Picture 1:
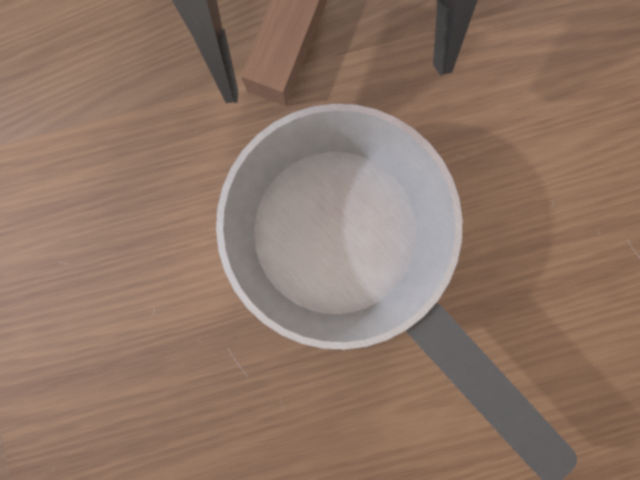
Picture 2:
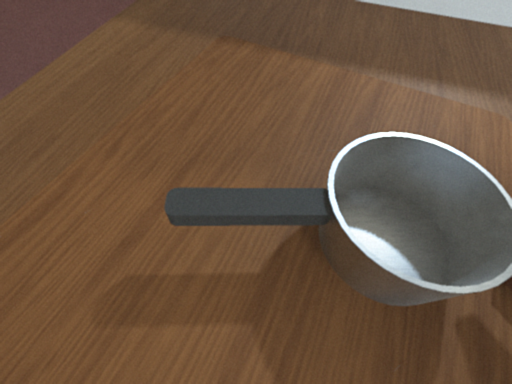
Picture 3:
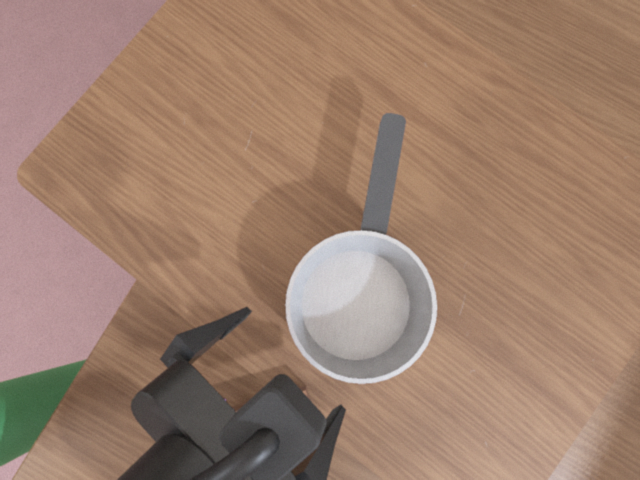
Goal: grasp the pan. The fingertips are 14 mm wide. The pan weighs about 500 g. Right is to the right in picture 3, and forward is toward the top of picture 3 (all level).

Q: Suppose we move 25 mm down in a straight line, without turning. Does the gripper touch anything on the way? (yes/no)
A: no
